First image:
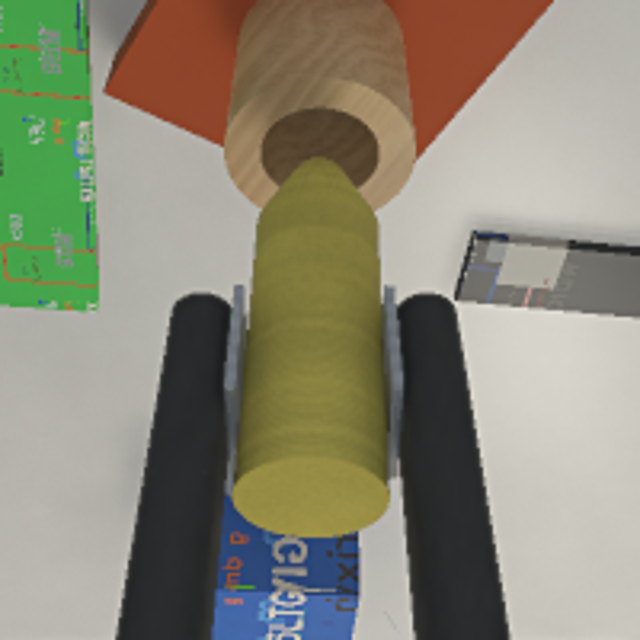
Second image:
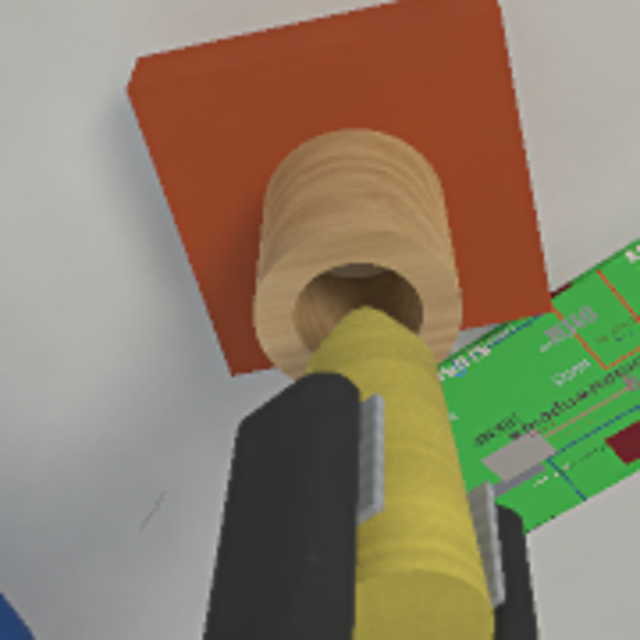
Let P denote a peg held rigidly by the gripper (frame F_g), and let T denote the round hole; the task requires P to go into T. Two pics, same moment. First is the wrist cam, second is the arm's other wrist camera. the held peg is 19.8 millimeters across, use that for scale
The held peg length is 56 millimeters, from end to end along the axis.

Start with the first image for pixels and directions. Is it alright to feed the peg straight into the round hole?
Not yet. Tilt the peg's tail end 4° towards the camera, pivoting on its tip. Shift the peg 1.0 mm towards the camera. Then push it straight in.
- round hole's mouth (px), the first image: (319, 154)
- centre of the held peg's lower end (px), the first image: (318, 176)
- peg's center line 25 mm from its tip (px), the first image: (316, 295)
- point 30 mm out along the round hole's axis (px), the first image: (318, 286)
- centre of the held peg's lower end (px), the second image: (364, 330)
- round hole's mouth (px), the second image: (358, 316)
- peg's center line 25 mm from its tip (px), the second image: (379, 440)
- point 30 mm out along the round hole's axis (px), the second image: (363, 452)
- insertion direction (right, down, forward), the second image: [-0.05, -0.48, 0.88]
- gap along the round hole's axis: 4.4 mm
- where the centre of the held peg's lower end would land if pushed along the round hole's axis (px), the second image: (363, 313)
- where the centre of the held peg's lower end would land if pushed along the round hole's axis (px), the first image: (319, 159)
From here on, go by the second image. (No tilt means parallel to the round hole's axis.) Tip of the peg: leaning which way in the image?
Left
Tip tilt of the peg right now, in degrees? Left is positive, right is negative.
+3°
